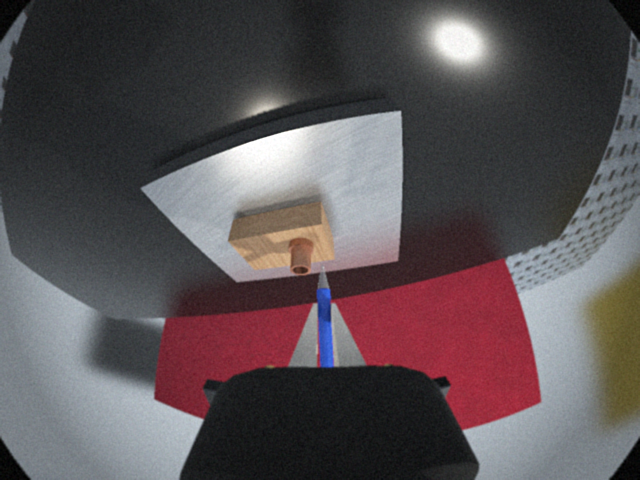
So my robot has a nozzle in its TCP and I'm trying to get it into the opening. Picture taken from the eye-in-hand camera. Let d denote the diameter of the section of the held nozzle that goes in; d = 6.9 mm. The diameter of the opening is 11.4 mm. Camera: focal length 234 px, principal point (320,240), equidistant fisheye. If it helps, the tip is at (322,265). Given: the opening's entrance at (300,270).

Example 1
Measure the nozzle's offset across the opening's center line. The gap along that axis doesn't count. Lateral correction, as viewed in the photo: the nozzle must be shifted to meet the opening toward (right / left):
Left

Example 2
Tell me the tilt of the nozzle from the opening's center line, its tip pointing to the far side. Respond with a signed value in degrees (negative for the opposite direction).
-16.4

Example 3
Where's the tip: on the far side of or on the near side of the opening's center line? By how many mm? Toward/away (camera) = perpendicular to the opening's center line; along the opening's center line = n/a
13 mm to the near side

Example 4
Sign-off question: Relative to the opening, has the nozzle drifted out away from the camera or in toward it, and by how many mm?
In toward the camera, 13 mm

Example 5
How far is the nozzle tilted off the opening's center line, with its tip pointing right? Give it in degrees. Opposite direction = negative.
-1.9

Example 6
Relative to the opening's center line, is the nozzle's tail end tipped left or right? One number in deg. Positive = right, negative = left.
1.9
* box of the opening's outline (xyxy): [292, 266, 308, 274]
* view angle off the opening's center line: 61.7°
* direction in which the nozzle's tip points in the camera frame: [-0.04, -0.94, 0.33]
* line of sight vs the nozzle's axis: 77.0°
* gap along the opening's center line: 3 mm
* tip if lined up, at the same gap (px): (300,274)
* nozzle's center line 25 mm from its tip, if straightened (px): (323,301)
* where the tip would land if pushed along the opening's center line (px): (322,260)
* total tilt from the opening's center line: 16.5°
